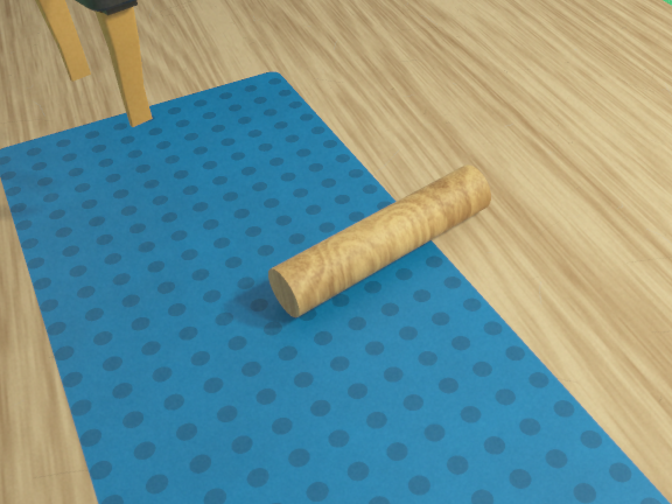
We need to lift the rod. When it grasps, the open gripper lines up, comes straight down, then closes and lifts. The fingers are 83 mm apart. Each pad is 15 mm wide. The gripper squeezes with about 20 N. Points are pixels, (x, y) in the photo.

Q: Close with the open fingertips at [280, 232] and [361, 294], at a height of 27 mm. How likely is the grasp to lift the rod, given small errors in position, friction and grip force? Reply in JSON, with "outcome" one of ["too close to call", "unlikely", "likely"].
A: {"outcome": "too close to call"}
